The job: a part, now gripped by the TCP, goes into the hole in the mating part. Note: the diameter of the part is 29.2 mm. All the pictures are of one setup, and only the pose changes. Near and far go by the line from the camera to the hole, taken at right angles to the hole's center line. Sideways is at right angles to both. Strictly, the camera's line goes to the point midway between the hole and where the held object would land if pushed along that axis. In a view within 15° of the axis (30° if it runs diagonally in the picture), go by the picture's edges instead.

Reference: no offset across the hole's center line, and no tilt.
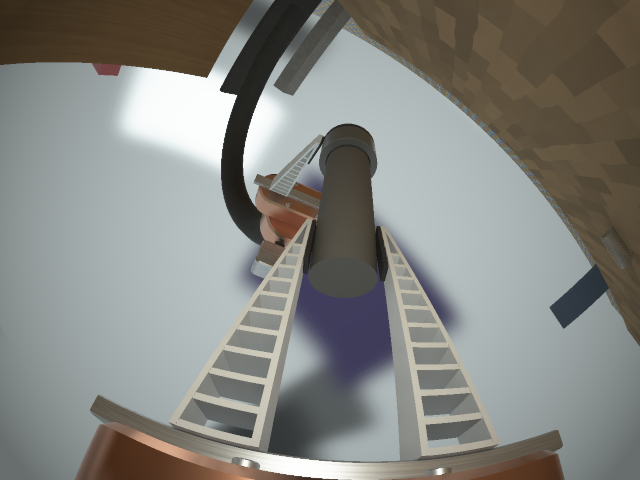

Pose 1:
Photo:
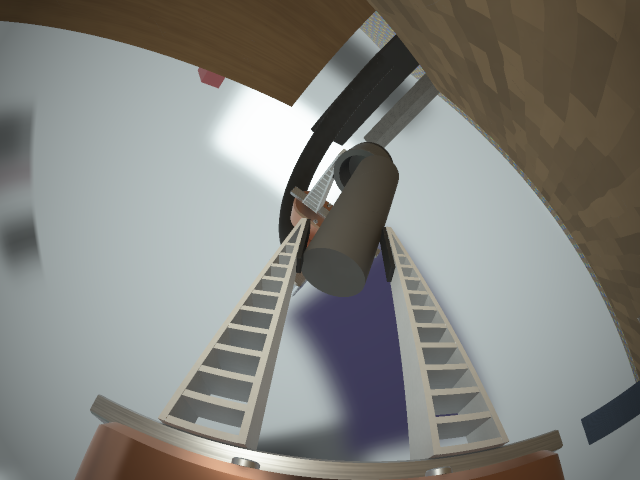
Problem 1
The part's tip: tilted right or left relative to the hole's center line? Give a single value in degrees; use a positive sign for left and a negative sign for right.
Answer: +4.0
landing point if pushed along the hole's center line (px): [379, 173]
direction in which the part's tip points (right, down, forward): [0.37, -0.62, 0.69]

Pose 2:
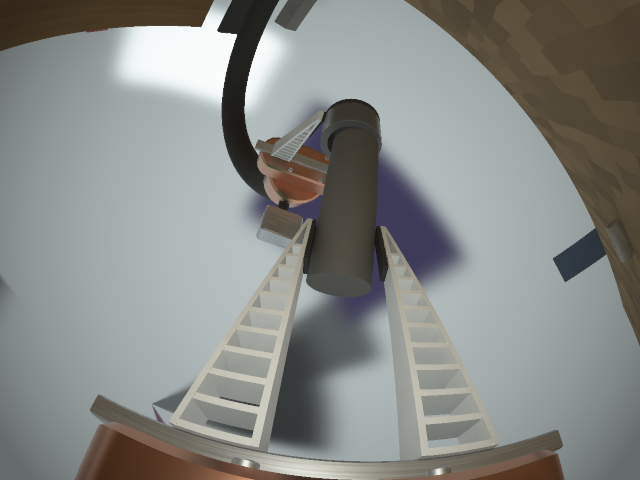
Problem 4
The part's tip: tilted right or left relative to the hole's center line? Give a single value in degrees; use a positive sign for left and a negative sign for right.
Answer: -2.8
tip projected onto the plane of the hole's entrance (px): [355, 144]
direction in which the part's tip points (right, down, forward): [0.16, -0.86, 0.49]

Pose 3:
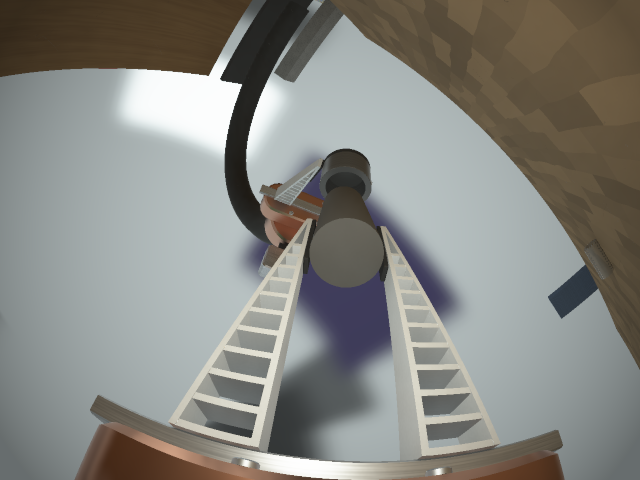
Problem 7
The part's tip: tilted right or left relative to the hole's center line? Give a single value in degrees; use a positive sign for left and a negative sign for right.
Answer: +1.5
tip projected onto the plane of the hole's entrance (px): [344, 190]
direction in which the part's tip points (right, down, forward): [0.07, -0.32, 0.95]

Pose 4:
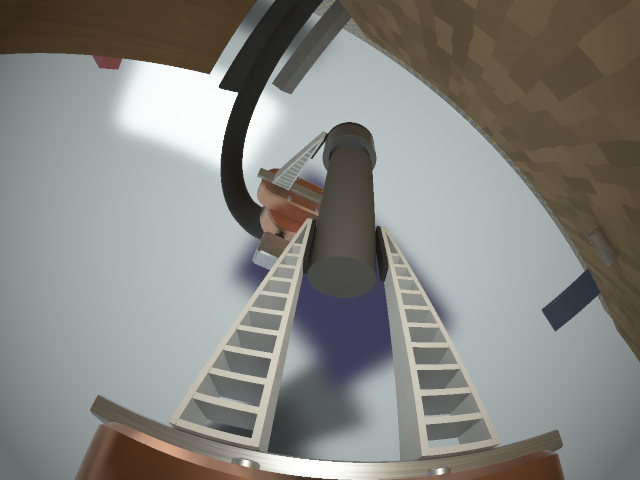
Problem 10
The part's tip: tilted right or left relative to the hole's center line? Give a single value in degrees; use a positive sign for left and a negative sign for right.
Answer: -1.3
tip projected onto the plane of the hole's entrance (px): [350, 154]
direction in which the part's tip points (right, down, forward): [0.12, -0.71, 0.69]

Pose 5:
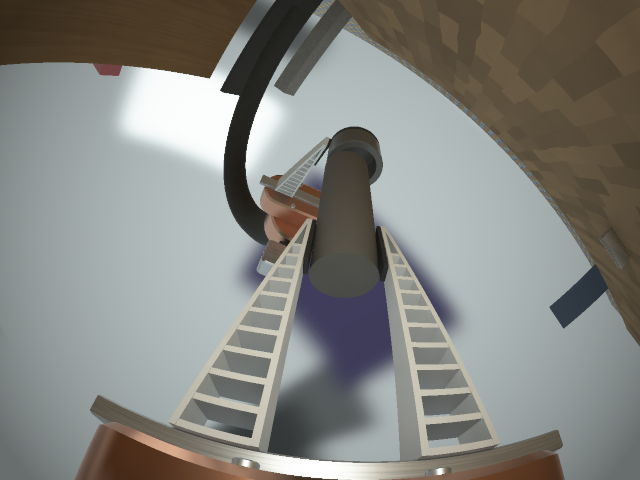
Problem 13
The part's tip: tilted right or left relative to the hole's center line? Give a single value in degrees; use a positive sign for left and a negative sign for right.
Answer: +0.9
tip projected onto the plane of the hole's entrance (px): [346, 165]
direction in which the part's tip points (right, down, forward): [0.09, -0.68, 0.73]

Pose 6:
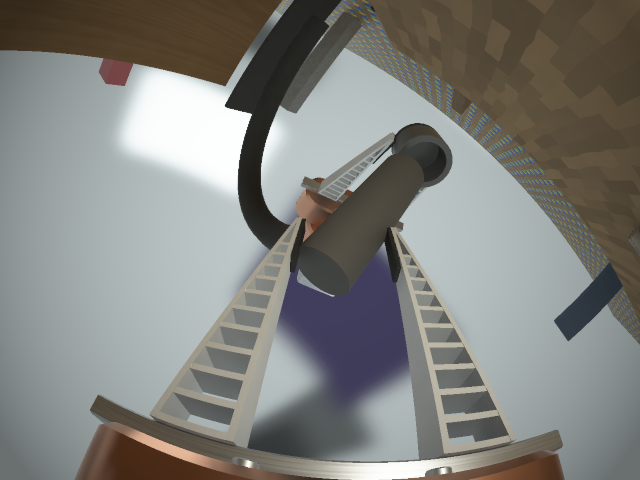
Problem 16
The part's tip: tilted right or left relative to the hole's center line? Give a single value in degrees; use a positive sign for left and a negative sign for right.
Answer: -28.2
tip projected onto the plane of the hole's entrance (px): [401, 168]
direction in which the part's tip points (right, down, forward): [0.57, -0.61, 0.54]

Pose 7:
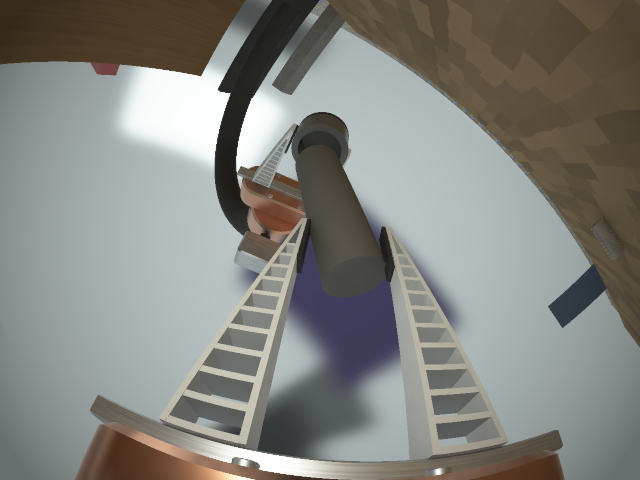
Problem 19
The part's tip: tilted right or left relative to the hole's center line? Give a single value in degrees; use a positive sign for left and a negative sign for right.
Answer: +16.1
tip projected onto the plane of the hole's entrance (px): [318, 156]
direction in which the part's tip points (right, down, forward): [-0.18, -0.72, 0.67]
